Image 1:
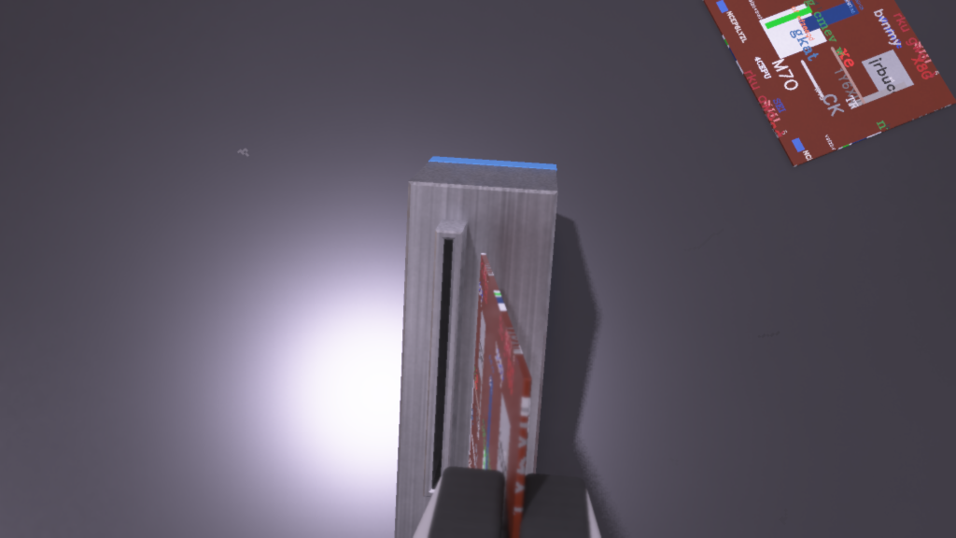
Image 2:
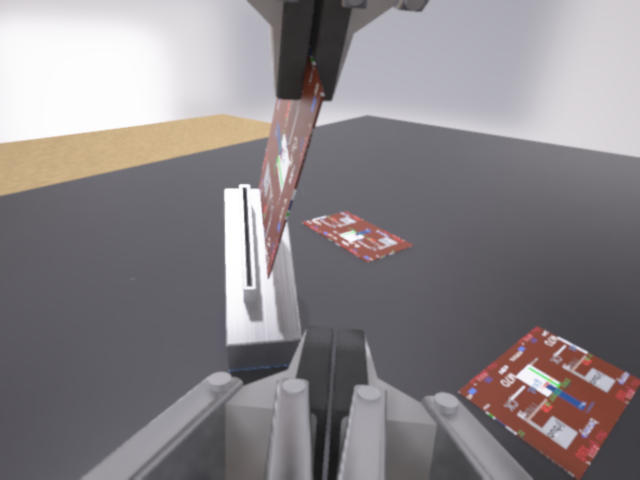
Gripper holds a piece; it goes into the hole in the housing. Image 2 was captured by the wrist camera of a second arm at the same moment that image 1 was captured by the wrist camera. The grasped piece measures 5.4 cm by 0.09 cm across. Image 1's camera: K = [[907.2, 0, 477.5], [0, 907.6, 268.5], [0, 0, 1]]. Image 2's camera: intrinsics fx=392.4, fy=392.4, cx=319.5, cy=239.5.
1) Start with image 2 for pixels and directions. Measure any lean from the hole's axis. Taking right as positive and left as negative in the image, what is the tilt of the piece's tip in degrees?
-6°
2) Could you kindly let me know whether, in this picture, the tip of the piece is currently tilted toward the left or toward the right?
The tip is tilted toward the left.
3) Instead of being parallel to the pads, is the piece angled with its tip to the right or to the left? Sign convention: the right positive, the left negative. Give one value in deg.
-7
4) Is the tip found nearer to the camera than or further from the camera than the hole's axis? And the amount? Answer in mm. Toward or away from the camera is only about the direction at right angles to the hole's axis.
Nearer, 0.6 mm
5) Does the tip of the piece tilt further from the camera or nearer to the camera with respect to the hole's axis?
Nearer
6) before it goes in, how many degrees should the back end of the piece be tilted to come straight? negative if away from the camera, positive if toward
+5°
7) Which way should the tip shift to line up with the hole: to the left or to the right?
Left
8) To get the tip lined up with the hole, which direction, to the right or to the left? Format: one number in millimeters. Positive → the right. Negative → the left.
-7.5
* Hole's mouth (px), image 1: [441, 369]
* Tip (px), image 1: [475, 384]
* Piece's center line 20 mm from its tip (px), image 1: [480, 417]
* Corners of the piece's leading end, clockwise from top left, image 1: [480, 259], [485, 260], [470, 503], [466, 503]
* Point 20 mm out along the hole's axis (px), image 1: [429, 406]
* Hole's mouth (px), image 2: [246, 232]
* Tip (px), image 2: [263, 229]
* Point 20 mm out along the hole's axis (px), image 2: [247, 205]
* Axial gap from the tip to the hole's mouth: 3.9 mm
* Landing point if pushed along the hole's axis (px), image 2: [263, 234]
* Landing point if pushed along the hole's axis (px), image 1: [476, 377]
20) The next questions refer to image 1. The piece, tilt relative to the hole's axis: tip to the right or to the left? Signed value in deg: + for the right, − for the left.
-6
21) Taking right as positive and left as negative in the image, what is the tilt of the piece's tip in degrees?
-6°
